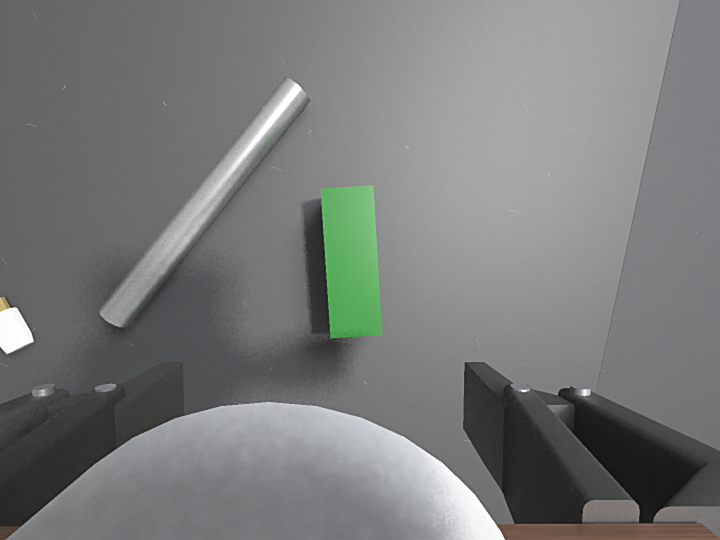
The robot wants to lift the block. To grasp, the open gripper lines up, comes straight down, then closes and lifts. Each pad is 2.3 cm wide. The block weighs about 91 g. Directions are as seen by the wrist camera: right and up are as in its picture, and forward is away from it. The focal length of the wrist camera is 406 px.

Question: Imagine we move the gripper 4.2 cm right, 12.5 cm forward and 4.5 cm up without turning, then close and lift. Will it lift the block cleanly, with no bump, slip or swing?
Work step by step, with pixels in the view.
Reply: Open fingertips: [334, 263] and [478, 264]
Their height above the table: 1.2 cm
Way in: a finger hits the block at [331, 285].
Answer: No
